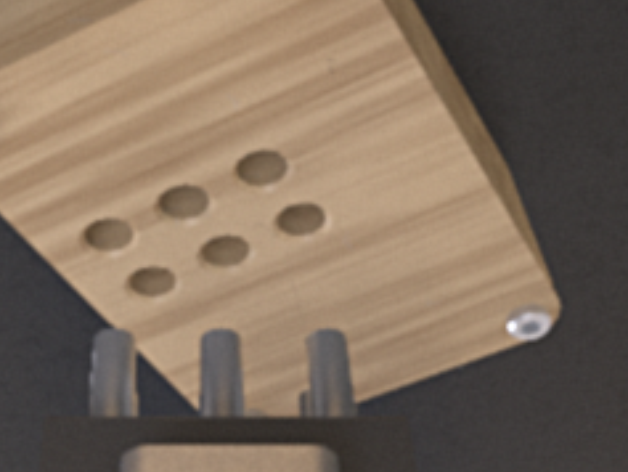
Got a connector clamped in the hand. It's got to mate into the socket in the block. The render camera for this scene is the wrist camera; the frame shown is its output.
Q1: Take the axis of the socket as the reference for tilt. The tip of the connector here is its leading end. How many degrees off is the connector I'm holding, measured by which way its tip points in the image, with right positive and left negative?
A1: 3°
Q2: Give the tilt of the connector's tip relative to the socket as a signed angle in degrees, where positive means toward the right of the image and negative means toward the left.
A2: +3°
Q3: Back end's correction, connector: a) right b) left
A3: a
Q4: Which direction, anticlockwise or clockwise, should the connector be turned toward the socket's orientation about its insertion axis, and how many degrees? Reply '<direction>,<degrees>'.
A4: anticlockwise,30
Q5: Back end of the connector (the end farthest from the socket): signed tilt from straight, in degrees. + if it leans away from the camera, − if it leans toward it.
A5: 3°
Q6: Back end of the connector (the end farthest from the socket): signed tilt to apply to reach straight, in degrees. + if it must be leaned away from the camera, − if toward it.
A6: -3°
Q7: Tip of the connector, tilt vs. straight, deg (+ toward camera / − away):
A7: 3°
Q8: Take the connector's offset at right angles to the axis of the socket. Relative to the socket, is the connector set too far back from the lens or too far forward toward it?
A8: Too far forward toward the lens, 6.7 mm.
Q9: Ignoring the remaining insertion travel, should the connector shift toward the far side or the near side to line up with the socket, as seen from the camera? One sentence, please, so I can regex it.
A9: It should shift toward the far side.
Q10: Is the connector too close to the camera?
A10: Yes.
